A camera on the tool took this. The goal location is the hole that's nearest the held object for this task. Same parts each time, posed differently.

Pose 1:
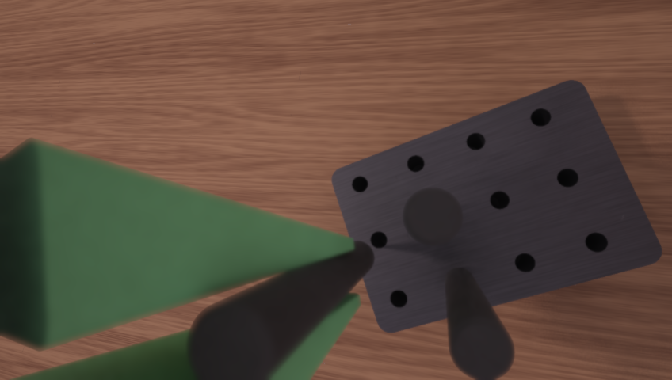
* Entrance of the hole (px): (378, 239)
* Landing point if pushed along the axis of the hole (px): (373, 247)
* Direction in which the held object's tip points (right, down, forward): [0.24, 0.05, 0.97]

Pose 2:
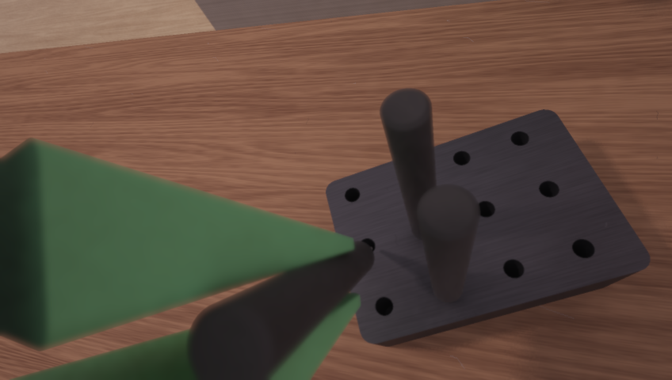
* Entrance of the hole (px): (367, 246)
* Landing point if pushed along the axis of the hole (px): (372, 251)
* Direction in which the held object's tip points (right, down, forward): [0.24, 0.05, 0.97]

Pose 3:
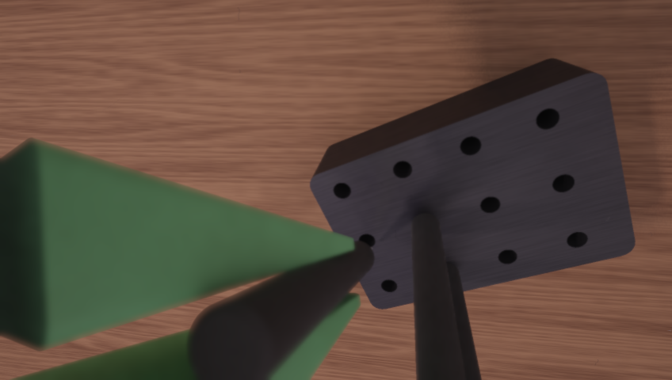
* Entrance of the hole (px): (366, 241)
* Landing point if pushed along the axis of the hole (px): (371, 240)
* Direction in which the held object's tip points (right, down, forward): [0.24, 0.05, 0.97]

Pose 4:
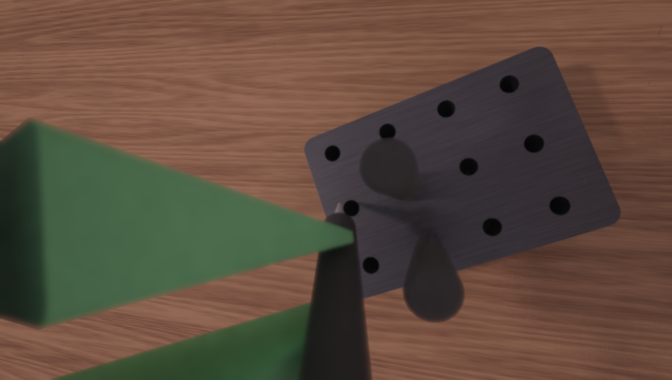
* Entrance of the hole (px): (351, 208)
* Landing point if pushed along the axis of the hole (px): (344, 204)
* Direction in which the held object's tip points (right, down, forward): [0.02, -0.24, 0.97]

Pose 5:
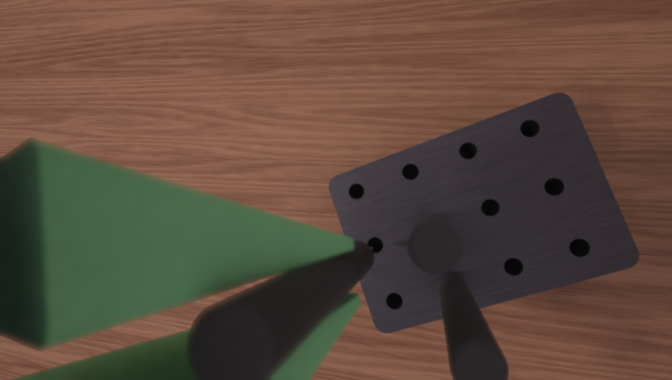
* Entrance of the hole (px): (375, 245)
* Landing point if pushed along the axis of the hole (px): (375, 245)
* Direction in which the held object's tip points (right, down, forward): [0.24, 0.05, 0.97]
